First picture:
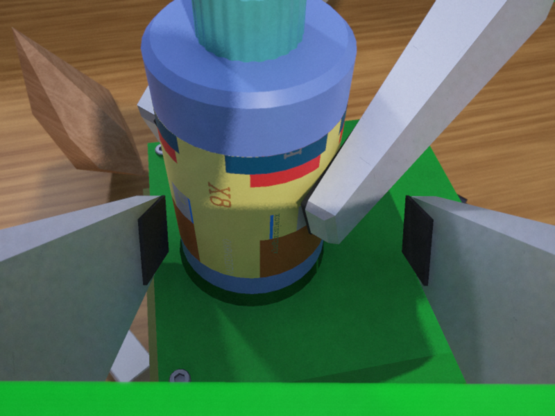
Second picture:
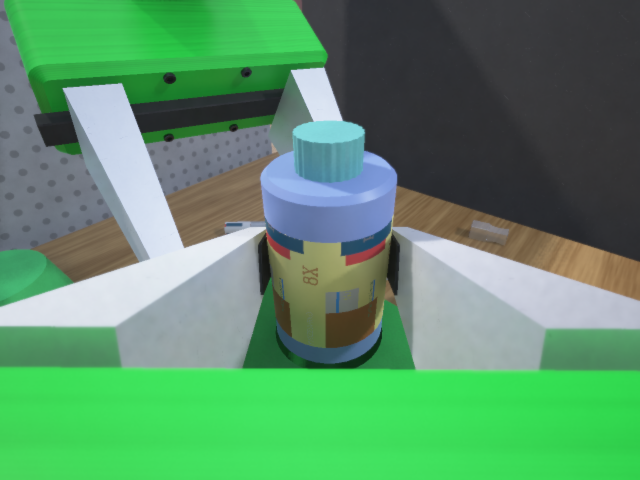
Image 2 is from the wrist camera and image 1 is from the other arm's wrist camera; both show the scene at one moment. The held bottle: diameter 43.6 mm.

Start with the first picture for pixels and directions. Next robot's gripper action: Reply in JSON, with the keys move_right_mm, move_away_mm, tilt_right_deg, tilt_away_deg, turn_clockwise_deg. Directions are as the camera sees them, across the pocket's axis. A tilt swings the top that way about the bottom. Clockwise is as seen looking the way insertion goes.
{"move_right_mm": -0.3, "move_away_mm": -0.3, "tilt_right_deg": 0, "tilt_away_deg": 0, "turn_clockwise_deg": 0}
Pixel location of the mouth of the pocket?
[252, 241]
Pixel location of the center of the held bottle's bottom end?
[252, 235]
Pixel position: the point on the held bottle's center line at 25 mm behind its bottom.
[252, 181]
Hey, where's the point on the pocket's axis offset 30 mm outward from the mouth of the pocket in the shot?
[250, 177]
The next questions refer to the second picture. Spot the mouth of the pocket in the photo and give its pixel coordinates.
[328, 328]
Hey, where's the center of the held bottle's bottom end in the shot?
[328, 323]
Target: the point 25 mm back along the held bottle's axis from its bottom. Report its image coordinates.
[328, 277]
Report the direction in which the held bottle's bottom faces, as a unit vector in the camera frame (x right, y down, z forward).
[0.01, 0.83, 0.55]
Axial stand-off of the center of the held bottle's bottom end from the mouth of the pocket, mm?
3.2 mm
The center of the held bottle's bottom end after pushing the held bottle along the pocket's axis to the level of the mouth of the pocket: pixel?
[328, 328]
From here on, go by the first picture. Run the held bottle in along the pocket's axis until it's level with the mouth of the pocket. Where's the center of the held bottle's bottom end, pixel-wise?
[253, 240]
